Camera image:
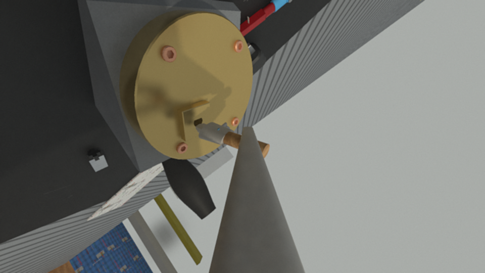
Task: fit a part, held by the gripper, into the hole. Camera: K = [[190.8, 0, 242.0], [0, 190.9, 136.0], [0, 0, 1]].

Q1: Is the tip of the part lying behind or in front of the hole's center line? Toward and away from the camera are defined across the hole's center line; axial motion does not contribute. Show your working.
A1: Tip at [197, 126], hole at [198, 121]
Gap along the axis ≈ 3.3 mm
Pushed straight in, it lands at [194, 124]
Its miss has a component of 2.3 px toward the viewer
Scale that way ≈ 1.28 px/mm
Offset = 2.3 / 1.28 = 1.8 mm
Final answer: in front
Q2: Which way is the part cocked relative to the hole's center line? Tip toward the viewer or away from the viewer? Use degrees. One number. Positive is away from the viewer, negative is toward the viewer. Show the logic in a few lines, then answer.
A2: If it were straight, the part would be seen about 46° from end-on
It's seen about 50° from end-on
Its tail end leans 50 - 46 = 4° away from the viewer, so its tip points toward the viewer
Final answer: -4
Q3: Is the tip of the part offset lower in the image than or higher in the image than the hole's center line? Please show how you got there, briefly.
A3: Tip at [197, 126], hole at [198, 121]
Gap along the axis ≈ 3.3 mm
Pushed straight in, it lands at [194, 124]
Its miss has a component of 4.4 px toward the bottom of the picture
Scale that way ≈ 1.76 px/mm
Offset = 4.4 / 1.76 = 2.5 mm
Final answer: lower
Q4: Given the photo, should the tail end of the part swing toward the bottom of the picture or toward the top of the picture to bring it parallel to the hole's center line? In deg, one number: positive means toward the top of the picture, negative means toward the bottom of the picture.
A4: -8
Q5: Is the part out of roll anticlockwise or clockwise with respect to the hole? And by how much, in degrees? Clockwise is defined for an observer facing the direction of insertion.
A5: Hard to tell from this view: somewhere between 18° clockwise and 13° anticlockwise. A closer look or another angle would help.
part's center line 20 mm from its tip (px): [226, 137]
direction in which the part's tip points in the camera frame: [-0.85, -0.29, 0.44]
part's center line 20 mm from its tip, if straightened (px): [223, 141]
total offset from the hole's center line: 3.1 mm
